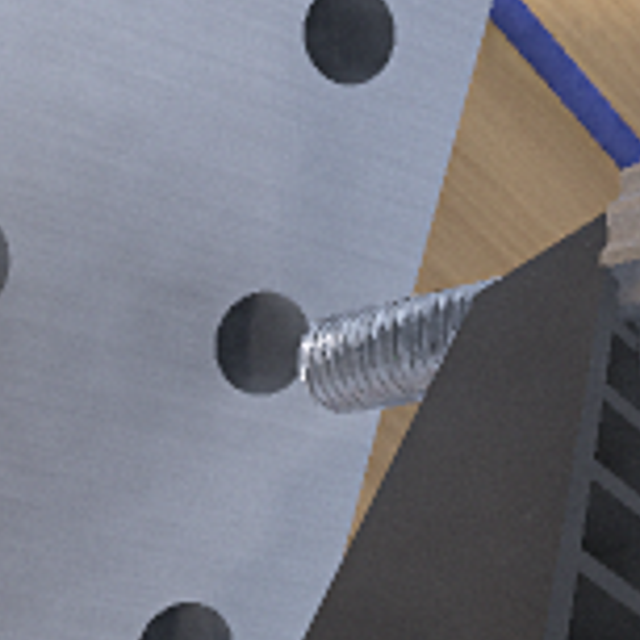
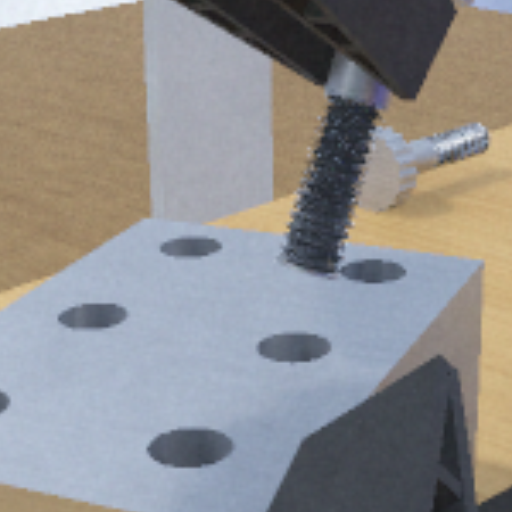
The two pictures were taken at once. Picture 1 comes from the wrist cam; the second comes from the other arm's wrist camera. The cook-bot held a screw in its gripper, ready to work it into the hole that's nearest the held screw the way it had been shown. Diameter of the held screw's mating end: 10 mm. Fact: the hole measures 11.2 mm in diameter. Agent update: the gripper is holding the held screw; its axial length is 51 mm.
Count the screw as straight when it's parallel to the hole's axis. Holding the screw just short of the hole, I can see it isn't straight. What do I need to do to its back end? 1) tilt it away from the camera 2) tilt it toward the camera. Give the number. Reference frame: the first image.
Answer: 2
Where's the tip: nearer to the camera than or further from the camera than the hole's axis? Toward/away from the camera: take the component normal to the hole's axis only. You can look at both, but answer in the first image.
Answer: further
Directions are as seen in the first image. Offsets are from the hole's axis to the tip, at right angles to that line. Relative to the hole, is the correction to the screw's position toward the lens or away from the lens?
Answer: Toward the lens
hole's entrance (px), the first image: (263, 343)
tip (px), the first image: (334, 365)
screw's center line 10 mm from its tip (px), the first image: (403, 351)
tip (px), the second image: (306, 270)
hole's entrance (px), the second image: (294, 347)
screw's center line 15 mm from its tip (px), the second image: (335, 170)
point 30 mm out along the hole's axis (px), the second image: (291, 152)
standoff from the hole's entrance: 12.5 mm
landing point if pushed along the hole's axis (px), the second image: (307, 349)
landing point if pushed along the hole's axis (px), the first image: (281, 347)
